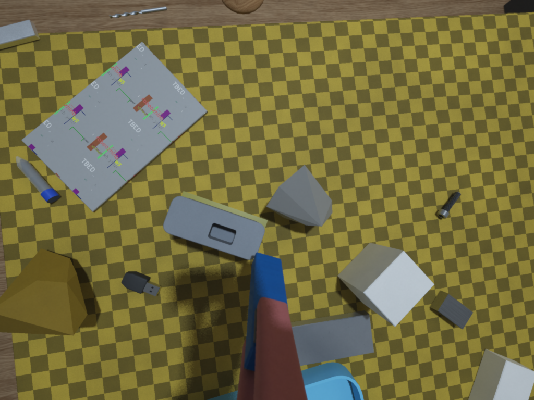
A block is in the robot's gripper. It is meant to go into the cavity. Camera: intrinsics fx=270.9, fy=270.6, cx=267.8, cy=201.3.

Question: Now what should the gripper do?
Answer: Swing the block's tail end 5° to the right and 17° toward the top of the picture, pivoting on its tip. Turn it 3° clockwise, as seen from its tail end. Move the block 29.7 mm to the left and 16.9 mm toward the top of the picture. Then slide it straight in.
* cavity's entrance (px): (222, 234)
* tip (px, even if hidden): (266, 262)
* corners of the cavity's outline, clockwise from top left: (212, 222), (237, 230), (231, 245), (207, 237)
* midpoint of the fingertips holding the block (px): (264, 324)
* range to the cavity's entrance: 19.7 cm
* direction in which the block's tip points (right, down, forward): [-0.02, -0.26, 0.97]
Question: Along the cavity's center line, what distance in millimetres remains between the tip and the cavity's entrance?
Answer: Hard to tell when looking along the axis: probably 13 to 33 mm. A look from the side would settle it.
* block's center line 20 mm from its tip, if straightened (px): (270, 268)
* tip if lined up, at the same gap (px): (220, 236)
